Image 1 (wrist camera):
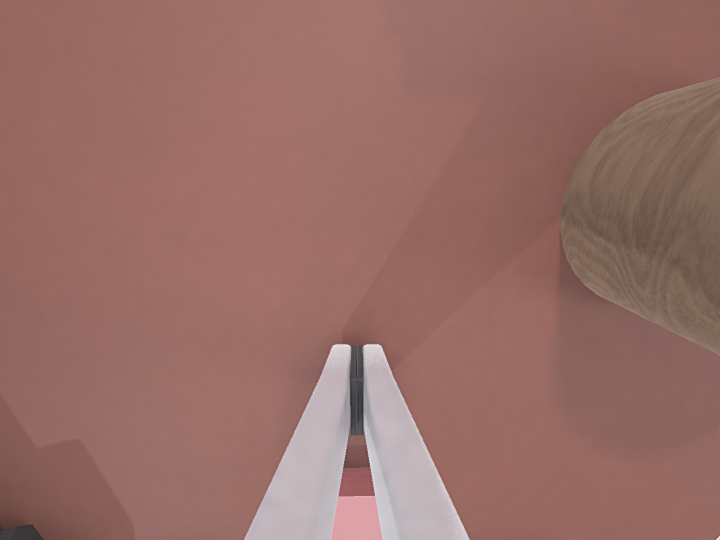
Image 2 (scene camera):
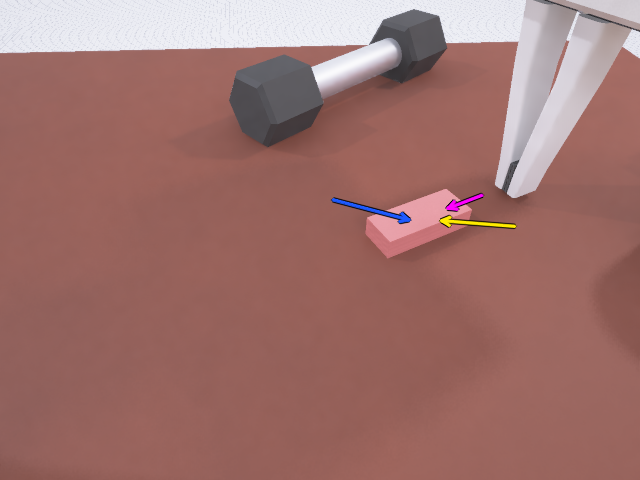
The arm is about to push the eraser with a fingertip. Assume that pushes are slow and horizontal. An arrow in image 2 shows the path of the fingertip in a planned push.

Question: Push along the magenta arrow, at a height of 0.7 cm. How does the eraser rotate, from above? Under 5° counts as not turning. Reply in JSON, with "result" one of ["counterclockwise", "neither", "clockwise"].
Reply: {"result": "neither"}
